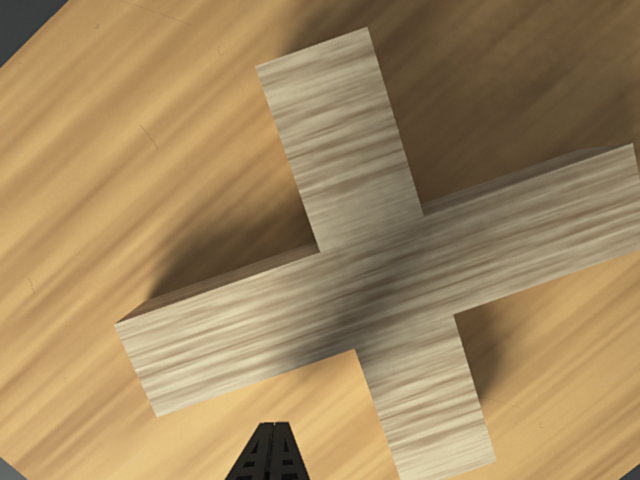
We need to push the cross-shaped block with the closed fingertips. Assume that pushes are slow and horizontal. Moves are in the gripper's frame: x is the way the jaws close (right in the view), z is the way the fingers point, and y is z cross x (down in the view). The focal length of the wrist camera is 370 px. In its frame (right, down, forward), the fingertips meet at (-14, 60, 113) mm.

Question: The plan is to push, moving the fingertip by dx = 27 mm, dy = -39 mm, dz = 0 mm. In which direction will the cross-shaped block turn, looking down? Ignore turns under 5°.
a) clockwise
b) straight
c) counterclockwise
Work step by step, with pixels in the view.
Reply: The push goes from (274, 435) to (364, 309).
In the view, it goes mostly up.
The center of mass is at (380, 275). Projected to the push's height, it's at (384, 279).
The push's line passes through the center of mass.
Pushing up, through the center of mass, slides it with almost no turn.
Answer: b
